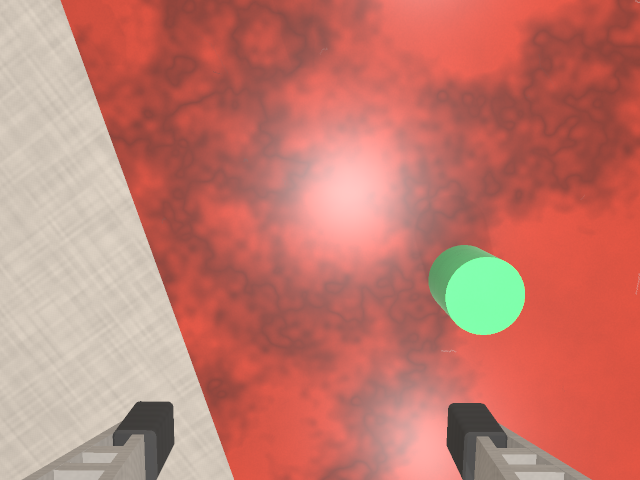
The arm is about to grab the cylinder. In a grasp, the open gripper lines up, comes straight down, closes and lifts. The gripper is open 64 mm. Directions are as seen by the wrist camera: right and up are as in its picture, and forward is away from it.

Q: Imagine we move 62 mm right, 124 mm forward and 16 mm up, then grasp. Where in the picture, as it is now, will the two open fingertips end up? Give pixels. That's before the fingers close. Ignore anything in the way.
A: (379, 298) and (516, 299)

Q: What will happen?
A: It's held firmly, and lifts cleanly.
